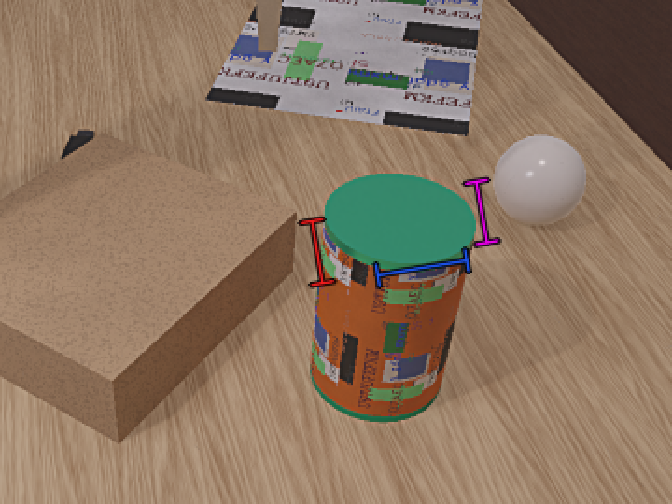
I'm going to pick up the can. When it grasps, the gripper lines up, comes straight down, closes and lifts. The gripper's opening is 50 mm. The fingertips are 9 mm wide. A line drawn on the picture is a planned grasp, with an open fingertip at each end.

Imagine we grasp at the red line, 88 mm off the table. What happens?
It slips out as the fingers close.
